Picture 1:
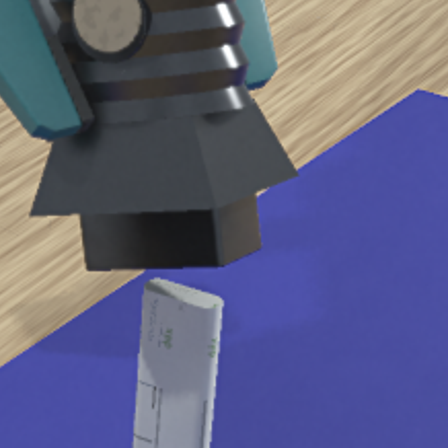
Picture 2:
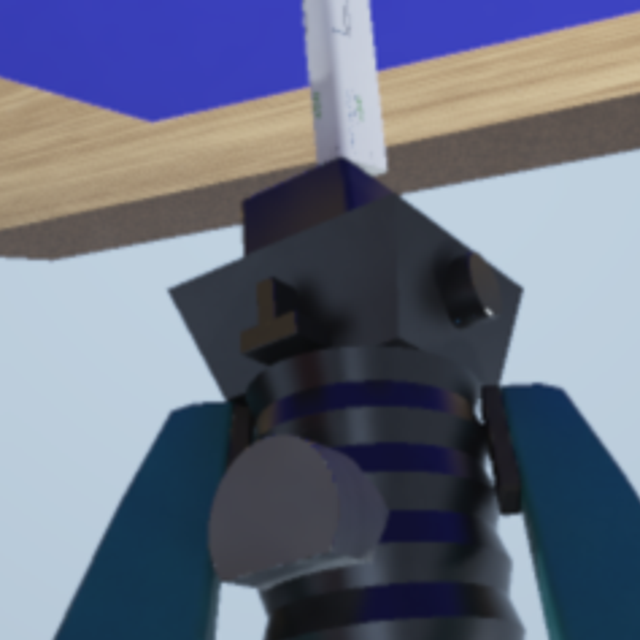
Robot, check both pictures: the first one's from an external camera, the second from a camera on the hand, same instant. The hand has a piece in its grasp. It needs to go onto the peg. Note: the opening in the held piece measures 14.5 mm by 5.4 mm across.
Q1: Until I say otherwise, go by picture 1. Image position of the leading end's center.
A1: (174, 260)
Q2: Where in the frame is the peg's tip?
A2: (183, 293)
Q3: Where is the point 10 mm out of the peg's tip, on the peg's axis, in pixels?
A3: (187, 240)
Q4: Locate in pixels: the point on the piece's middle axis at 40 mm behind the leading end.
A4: (146, 20)
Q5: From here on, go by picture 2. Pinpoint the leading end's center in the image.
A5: (344, 214)
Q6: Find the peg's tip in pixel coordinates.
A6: (353, 168)
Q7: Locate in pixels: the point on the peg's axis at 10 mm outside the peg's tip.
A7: (360, 241)
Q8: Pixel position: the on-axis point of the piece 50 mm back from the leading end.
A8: (394, 630)
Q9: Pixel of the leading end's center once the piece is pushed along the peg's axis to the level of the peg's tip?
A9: (339, 168)
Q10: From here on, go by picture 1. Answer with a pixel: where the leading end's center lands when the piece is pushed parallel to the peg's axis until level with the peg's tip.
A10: (171, 293)
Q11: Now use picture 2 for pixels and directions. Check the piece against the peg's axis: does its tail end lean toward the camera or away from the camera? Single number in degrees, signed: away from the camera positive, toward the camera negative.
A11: -21
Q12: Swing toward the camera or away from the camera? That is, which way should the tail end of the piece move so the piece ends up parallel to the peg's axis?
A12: Away
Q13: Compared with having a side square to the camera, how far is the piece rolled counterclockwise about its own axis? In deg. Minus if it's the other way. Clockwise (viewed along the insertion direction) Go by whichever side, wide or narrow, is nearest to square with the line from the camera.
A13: 30
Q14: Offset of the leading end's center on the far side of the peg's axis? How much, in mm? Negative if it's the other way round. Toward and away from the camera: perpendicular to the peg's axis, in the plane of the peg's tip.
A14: -1
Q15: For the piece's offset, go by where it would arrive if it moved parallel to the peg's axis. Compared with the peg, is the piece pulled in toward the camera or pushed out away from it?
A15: Pulled in
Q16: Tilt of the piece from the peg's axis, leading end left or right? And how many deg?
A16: Left, 1 degree
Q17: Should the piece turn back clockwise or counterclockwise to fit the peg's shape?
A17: clockwise
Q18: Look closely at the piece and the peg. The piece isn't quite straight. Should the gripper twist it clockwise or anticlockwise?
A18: clockwise
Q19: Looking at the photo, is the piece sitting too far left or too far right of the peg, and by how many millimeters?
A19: Too far left, 2 mm
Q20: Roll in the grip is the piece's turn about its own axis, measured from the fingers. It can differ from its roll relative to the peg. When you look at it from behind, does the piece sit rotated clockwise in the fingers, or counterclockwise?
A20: counterclockwise
